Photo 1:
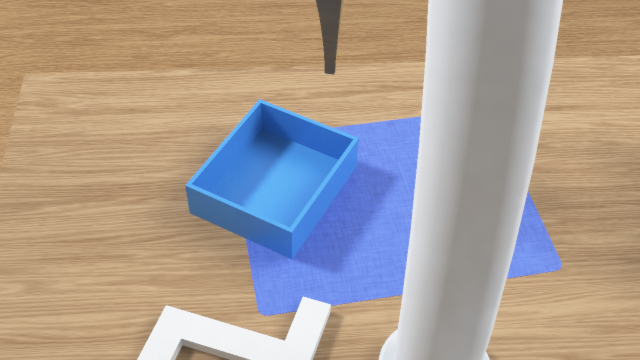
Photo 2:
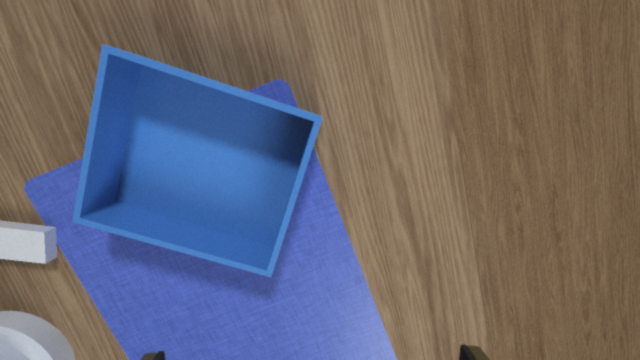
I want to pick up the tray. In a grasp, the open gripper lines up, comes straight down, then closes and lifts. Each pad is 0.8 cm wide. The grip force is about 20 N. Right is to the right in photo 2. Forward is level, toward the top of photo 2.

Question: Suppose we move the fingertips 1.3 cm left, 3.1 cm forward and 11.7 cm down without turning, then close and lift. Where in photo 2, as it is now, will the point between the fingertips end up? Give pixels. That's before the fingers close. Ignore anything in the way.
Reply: [293, 186]

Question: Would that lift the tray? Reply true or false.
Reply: true

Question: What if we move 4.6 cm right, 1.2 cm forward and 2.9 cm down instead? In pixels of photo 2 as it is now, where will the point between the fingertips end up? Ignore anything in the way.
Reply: [421, 278]

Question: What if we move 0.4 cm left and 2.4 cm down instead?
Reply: [303, 312]

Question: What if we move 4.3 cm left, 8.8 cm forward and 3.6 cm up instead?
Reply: [55, 79]
